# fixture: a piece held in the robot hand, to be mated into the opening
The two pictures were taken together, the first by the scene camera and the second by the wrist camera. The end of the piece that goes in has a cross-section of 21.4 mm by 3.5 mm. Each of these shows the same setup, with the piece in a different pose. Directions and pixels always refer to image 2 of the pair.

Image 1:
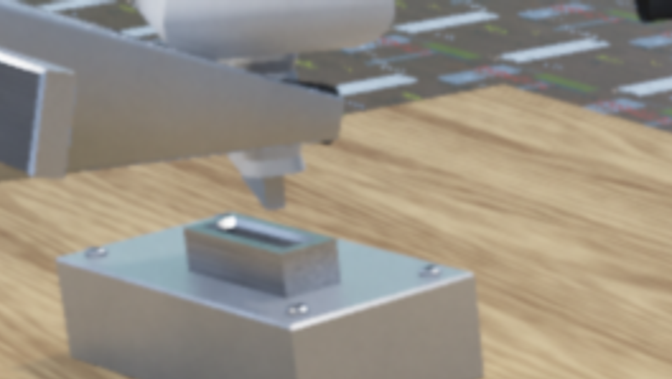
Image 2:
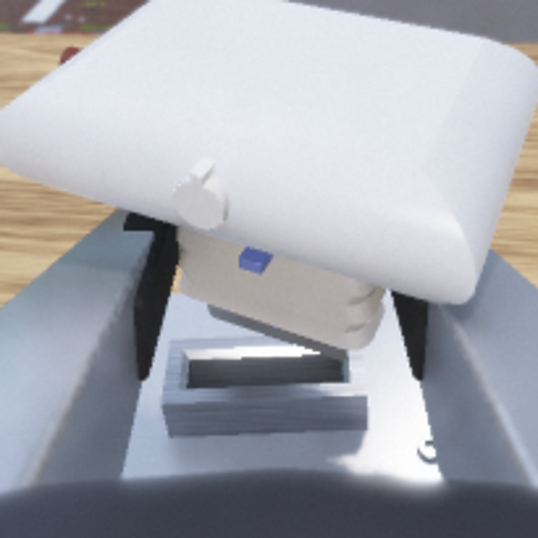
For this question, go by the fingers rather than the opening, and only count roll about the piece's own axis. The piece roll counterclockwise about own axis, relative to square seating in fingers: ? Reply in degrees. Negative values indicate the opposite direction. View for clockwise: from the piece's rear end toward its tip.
-24

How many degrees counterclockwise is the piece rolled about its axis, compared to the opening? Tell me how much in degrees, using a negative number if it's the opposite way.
-24

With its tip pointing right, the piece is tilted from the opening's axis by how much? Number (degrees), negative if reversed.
-4
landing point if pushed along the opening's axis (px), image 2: [283, 364]
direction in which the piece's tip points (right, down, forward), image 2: [0.00, 0.82, 0.57]

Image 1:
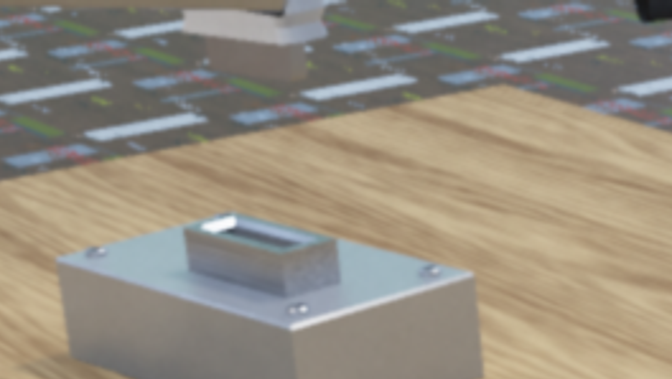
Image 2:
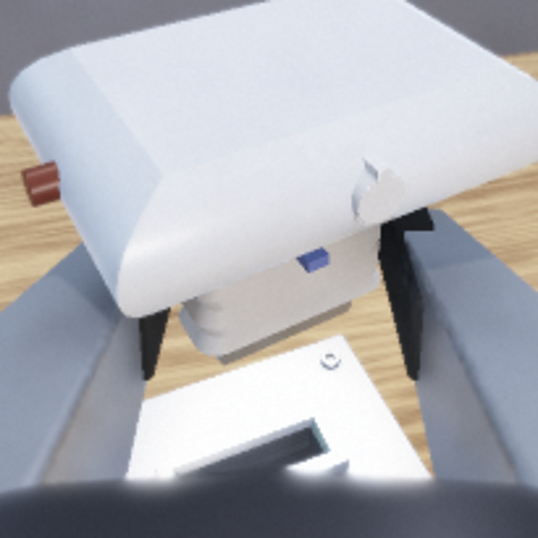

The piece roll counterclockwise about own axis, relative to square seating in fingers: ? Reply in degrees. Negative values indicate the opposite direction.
30

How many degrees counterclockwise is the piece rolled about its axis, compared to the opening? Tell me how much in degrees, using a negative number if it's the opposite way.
6

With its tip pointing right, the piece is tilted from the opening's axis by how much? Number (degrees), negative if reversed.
0
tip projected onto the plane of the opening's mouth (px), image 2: [280, 446]
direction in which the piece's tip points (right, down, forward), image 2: [0.00, 0.82, 0.57]

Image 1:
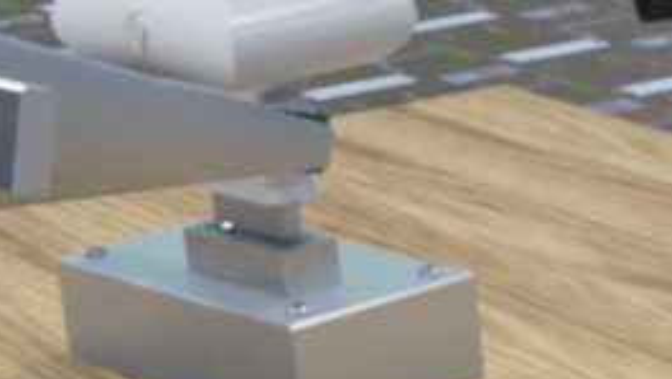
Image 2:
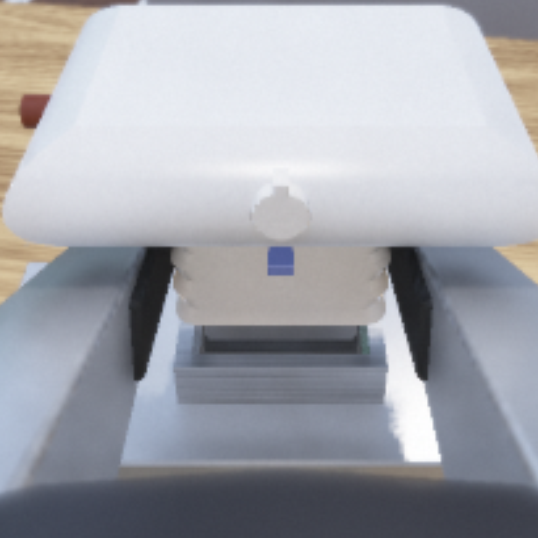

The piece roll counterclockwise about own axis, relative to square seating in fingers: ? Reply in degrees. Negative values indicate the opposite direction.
0

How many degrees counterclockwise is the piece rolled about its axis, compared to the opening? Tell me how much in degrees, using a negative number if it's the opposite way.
0

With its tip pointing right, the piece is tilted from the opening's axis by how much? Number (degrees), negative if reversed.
0
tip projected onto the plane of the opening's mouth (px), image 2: [280, 334]
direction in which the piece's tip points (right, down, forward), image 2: [0.00, 0.82, 0.57]

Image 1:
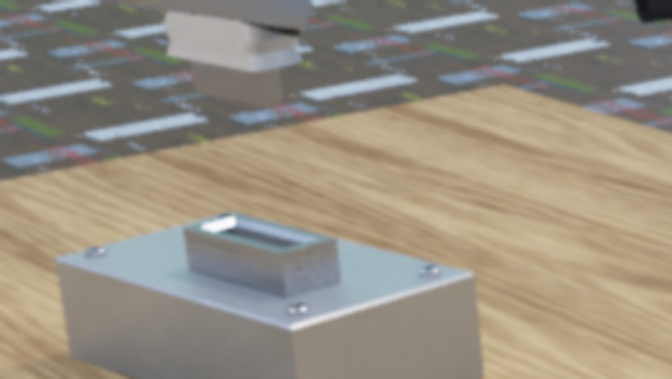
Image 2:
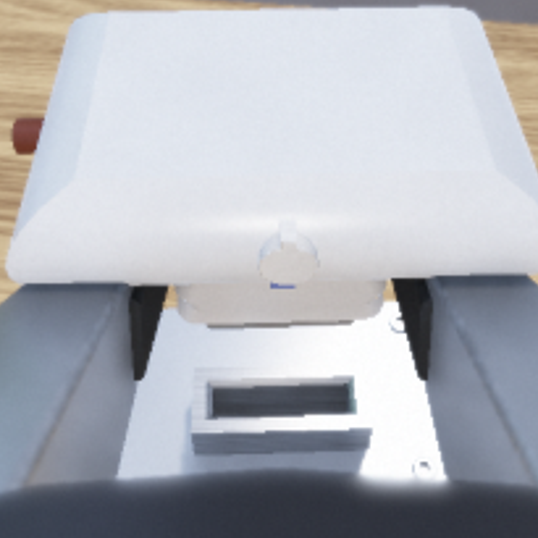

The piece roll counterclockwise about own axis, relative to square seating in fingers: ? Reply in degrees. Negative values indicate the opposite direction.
2

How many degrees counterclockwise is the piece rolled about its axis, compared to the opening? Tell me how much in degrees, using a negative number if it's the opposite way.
0

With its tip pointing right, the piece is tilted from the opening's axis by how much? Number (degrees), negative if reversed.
0
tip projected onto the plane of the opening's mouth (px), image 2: [279, 399]
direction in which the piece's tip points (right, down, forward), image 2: [0.00, 0.73, 0.69]

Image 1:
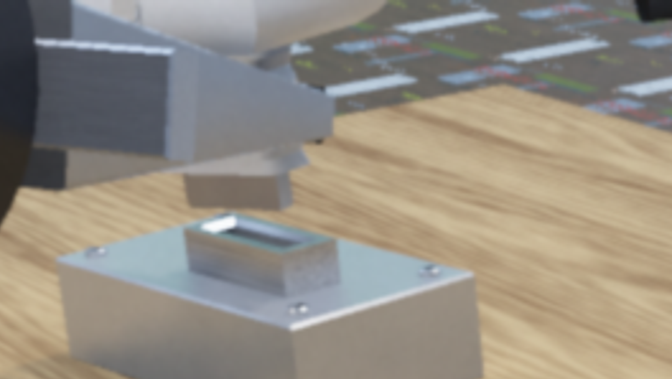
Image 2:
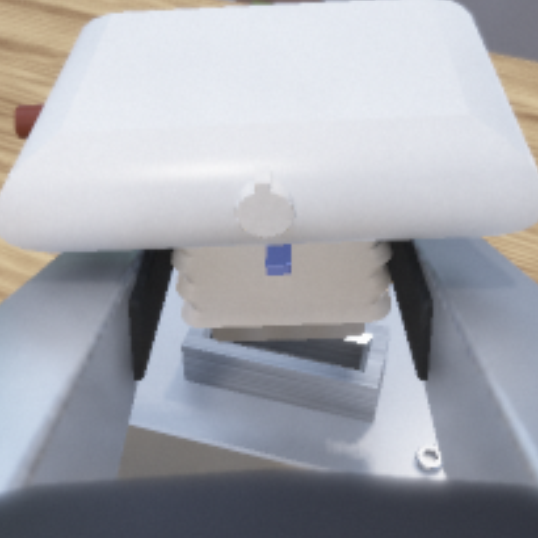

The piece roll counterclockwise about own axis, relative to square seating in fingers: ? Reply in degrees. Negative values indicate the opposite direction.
-1

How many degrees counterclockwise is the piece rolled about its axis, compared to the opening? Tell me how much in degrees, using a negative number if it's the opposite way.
15

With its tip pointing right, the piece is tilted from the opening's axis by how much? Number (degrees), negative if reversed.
4
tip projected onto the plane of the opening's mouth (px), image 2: [288, 357]
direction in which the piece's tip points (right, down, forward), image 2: [0.06, 0.83, 0.56]

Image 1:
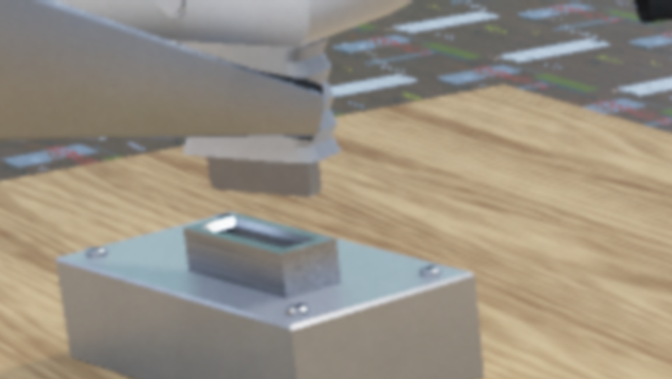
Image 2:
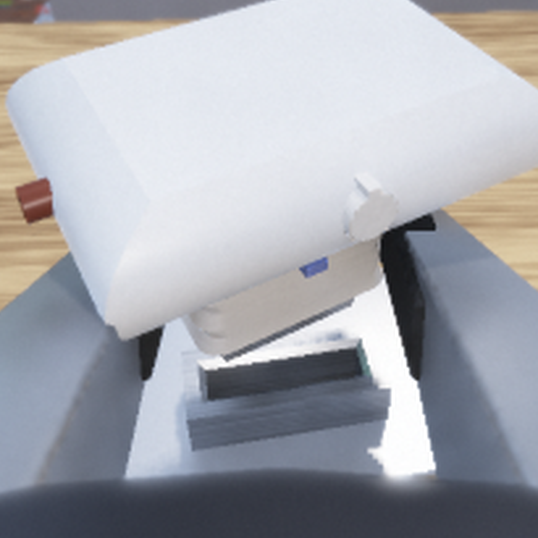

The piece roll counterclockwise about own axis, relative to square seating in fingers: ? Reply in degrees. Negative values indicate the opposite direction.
28

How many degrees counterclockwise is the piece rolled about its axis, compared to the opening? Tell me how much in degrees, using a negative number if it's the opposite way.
19

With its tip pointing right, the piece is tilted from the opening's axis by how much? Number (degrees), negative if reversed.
0
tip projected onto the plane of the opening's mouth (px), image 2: [286, 356]
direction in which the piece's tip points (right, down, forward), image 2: [0.03, 0.79, 0.62]
